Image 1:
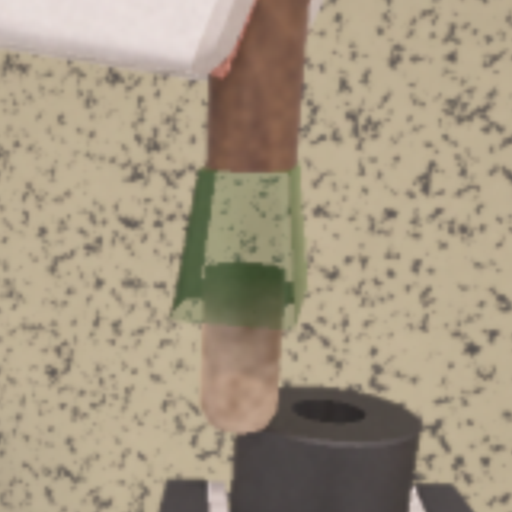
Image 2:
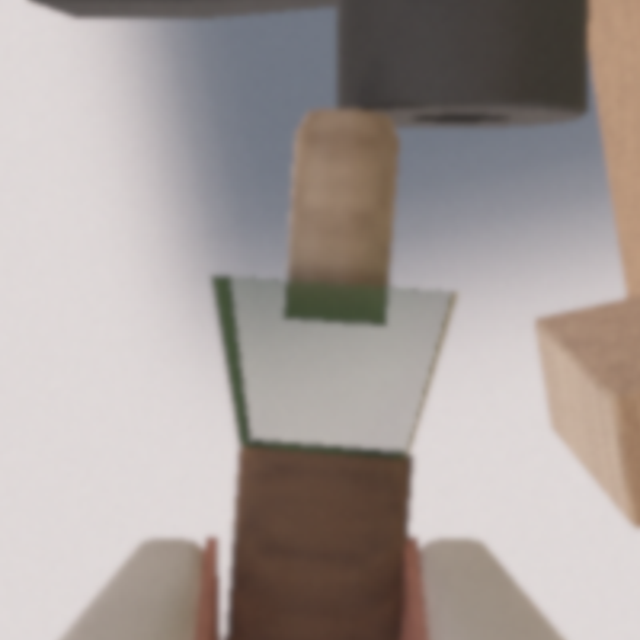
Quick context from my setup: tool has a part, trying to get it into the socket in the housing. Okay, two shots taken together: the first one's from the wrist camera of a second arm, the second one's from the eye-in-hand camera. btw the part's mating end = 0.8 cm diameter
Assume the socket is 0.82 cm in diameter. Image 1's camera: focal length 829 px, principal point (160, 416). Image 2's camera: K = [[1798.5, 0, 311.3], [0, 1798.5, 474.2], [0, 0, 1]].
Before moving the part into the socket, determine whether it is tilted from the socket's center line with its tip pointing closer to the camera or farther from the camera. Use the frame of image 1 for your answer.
farther
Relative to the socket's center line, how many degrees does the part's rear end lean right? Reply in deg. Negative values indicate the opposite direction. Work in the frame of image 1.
-1
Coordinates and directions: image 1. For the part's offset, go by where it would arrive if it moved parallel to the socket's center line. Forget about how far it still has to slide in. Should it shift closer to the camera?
No
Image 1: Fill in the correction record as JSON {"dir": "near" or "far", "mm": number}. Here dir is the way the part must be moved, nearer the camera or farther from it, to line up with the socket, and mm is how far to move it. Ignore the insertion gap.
{"dir": "far", "mm": 7.5}
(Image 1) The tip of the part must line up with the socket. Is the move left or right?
right
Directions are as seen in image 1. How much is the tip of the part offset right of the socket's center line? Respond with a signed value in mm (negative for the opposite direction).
-9.5
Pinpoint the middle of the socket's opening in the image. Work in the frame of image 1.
(328, 410)
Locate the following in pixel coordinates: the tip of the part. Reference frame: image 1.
(237, 420)
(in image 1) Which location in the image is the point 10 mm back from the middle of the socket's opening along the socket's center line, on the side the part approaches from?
(338, 322)
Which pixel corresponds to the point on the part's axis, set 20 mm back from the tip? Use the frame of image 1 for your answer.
(248, 227)
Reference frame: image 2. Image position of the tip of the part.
(349, 114)
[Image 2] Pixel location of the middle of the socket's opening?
(461, 118)
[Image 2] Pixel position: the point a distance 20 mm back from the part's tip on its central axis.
(331, 375)
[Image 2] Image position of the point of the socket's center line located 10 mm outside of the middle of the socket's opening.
(459, 243)
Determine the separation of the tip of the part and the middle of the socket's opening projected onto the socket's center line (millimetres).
0.4
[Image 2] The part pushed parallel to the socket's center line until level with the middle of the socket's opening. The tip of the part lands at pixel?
(349, 109)
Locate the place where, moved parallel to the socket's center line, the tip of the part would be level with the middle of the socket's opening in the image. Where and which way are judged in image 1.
(237, 424)
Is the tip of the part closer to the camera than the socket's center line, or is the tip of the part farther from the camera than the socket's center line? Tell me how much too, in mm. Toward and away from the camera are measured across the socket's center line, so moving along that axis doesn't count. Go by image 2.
8.3 mm closer
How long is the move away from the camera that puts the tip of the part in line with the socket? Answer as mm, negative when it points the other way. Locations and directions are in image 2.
+8.3
